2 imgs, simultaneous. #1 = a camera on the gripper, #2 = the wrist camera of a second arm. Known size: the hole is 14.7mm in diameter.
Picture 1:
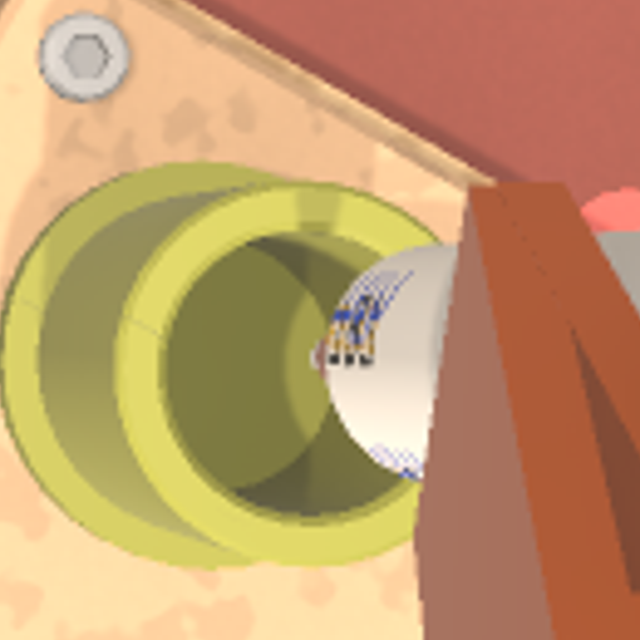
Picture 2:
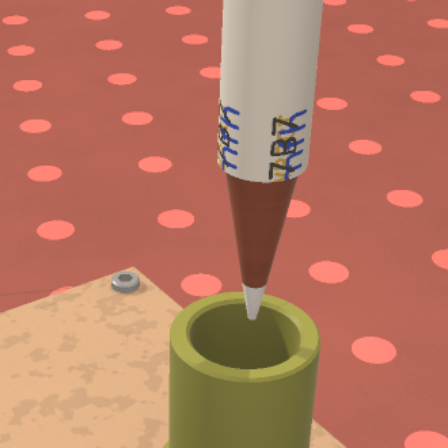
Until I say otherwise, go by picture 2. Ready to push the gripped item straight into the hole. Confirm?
Yes. It's lined up and straight, so slide it straight in.
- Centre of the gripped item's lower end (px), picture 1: [320, 357]
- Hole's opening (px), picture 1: [308, 372]
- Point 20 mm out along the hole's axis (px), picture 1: [413, 381]
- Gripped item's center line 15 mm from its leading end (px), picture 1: [398, 361]
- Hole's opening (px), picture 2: [245, 332]
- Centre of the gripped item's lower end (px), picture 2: [252, 317]
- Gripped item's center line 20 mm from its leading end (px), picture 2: [261, 181]
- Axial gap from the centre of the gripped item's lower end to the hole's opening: 2.6 mm
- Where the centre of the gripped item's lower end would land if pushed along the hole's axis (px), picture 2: [251, 333]
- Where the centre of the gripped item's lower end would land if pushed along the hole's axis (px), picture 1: [307, 356]
